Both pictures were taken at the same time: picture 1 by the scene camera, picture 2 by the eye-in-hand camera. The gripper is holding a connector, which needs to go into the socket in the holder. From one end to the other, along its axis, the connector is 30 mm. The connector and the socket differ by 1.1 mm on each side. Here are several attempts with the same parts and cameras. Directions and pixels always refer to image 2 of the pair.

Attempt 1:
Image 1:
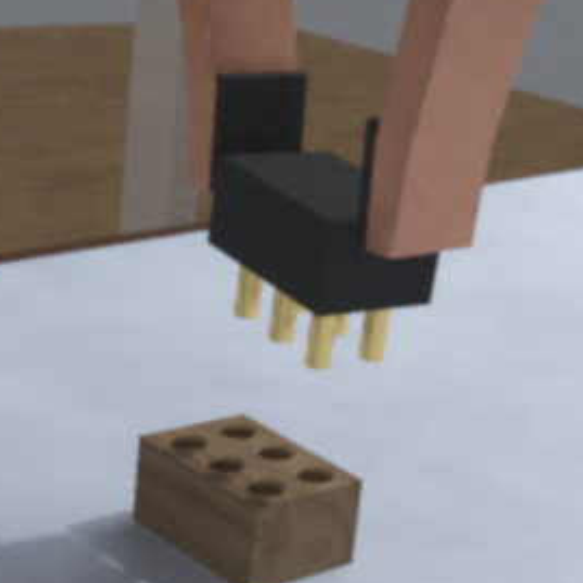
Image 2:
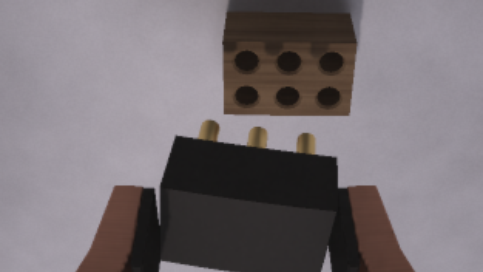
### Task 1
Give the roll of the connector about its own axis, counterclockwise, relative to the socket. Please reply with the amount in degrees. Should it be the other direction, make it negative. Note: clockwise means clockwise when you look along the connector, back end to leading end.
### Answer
-5
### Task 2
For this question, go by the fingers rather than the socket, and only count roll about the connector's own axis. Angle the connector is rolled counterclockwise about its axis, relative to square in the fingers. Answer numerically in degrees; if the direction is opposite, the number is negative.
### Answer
-5
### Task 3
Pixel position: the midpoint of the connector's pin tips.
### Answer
[255, 152]
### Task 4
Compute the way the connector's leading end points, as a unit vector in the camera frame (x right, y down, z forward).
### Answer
[0.11, -0.43, 0.90]

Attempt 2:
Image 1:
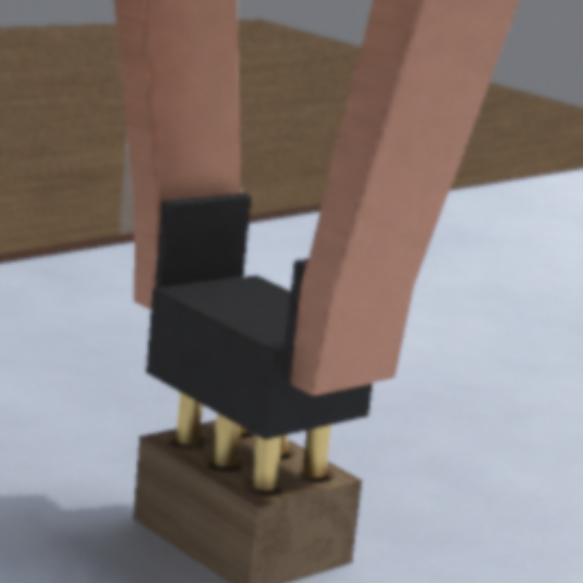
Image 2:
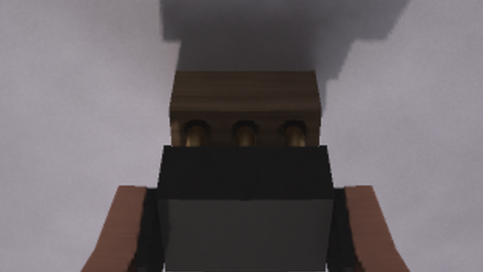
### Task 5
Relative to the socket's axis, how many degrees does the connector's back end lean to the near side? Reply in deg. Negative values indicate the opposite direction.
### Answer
0
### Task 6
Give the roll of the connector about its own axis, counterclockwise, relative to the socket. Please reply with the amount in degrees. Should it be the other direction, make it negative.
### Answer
0
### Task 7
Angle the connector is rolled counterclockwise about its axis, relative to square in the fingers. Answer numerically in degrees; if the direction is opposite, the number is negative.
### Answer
0
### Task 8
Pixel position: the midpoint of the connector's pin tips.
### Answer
[245, 151]
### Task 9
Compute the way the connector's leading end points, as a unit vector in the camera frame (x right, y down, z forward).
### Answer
[0.00, -0.43, 0.90]

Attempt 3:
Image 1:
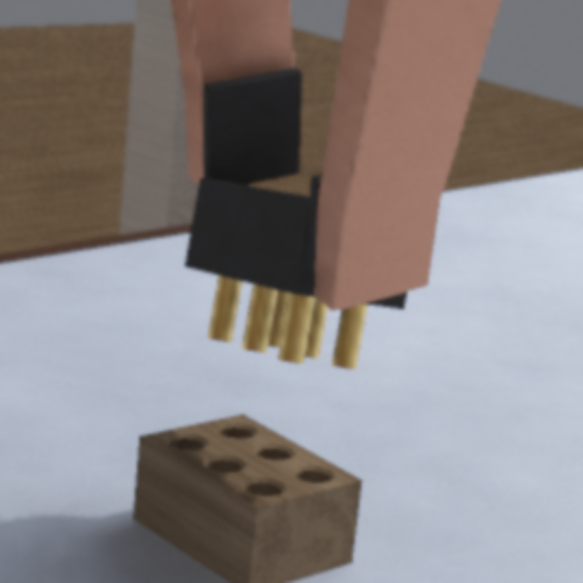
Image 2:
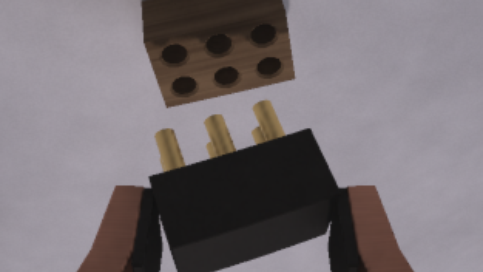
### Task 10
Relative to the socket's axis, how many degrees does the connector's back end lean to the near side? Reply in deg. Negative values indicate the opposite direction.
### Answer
-13
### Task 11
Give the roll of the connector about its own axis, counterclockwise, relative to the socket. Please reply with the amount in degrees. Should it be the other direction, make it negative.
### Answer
-7
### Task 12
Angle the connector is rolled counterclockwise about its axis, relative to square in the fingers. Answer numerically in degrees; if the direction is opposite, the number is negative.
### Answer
-1
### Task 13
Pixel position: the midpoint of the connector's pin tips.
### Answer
[214, 132]
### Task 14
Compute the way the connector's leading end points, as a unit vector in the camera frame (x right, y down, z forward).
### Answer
[-0.34, -0.70, 0.63]
